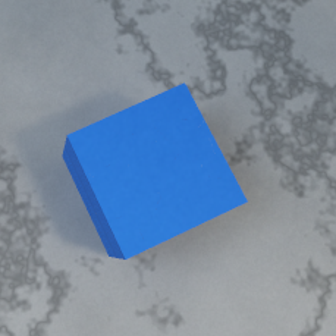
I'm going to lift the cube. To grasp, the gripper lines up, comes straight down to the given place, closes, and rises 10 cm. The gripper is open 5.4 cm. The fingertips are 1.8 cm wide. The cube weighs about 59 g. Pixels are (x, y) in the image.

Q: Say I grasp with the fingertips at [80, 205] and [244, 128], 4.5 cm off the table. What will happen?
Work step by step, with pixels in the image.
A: Way in: clear.
Between the pads: nothing. They close 0.5 cm short of it.
Answer: The fingers miss it, and close on air.
